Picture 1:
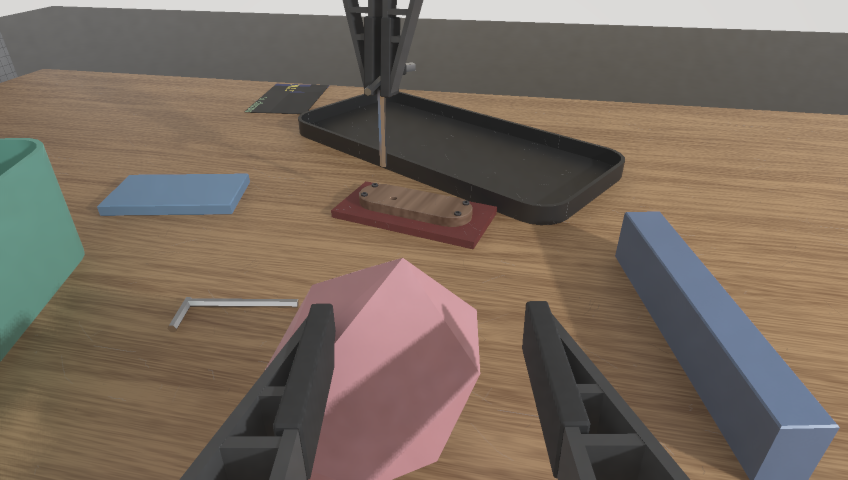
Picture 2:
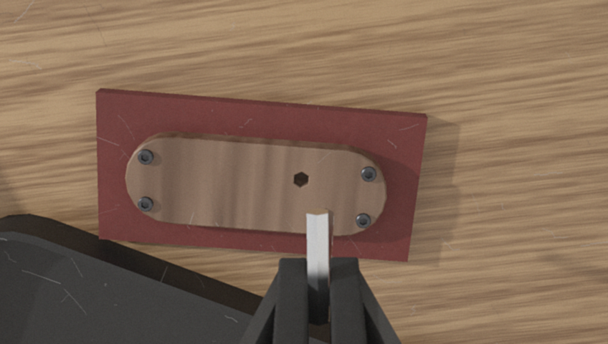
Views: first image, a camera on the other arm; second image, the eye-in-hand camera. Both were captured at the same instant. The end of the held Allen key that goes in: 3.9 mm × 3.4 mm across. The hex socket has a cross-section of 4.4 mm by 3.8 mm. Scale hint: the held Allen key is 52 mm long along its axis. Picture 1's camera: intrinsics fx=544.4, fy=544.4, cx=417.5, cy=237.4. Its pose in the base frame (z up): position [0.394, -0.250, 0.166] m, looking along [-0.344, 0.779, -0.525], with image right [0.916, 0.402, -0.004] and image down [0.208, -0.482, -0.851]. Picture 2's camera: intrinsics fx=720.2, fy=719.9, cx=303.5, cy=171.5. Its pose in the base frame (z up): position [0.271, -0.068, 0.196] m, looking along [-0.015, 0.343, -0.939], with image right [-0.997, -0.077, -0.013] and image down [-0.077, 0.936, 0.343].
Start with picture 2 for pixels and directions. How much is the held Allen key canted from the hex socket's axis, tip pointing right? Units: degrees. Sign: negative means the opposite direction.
2.5

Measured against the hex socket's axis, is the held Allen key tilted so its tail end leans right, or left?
Left

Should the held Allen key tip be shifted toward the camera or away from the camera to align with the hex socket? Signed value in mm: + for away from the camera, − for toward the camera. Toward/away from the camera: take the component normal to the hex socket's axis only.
-2.1

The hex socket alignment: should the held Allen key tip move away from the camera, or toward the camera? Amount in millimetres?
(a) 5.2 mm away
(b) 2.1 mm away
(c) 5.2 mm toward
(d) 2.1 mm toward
d

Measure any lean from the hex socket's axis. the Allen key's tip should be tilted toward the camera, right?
yes

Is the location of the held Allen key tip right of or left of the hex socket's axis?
Right

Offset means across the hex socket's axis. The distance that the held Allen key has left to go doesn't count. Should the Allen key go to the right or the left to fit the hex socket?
It should go to the left.

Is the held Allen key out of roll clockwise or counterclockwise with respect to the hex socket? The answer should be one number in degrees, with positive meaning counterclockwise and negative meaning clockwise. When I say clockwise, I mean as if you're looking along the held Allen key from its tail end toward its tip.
5.5
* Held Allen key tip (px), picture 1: (383, 165)
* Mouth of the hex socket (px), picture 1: (393, 198)
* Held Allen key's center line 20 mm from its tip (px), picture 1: (382, 133)
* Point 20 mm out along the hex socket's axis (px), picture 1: (392, 166)
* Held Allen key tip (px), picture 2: (326, 215)
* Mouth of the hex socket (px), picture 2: (301, 179)
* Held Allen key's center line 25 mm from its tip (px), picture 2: (323, 255)
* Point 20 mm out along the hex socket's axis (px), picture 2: (299, 210)
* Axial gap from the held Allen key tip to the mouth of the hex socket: 18.4 mm
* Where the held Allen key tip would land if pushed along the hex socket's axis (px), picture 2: (325, 187)
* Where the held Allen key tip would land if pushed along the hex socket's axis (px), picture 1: (384, 195)
